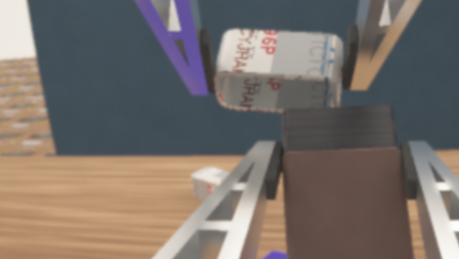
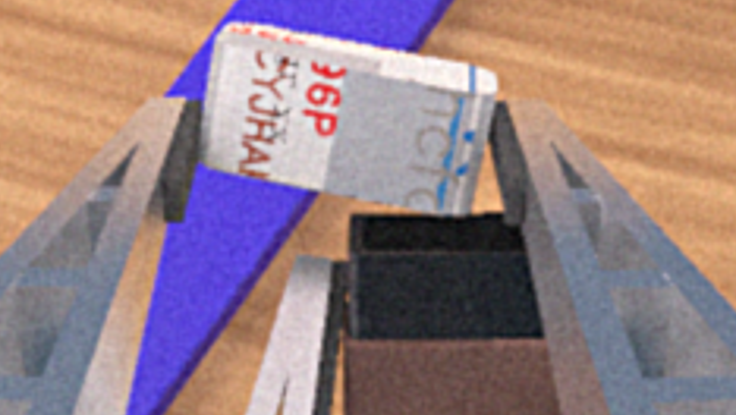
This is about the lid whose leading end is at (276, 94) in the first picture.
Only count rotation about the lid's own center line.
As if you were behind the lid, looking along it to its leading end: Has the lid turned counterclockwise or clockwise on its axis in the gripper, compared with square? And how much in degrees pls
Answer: Clockwise, 5°
